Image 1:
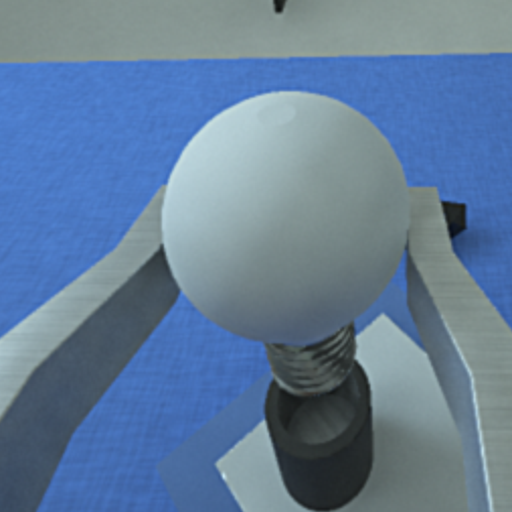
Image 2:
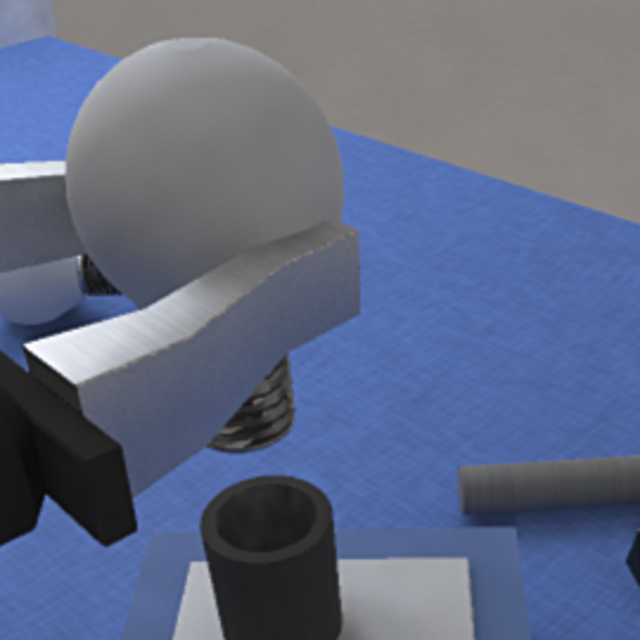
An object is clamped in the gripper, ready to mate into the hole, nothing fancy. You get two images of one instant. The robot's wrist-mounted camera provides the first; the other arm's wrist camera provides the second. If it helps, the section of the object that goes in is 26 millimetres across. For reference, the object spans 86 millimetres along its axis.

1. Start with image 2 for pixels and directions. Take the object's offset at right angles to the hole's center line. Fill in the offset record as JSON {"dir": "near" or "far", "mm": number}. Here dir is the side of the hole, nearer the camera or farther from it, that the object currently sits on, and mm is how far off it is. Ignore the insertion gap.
{"dir": "near", "mm": 3.3}

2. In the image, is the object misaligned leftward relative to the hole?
Yes

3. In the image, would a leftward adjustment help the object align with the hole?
No

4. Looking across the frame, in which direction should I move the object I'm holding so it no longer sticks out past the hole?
To the right.
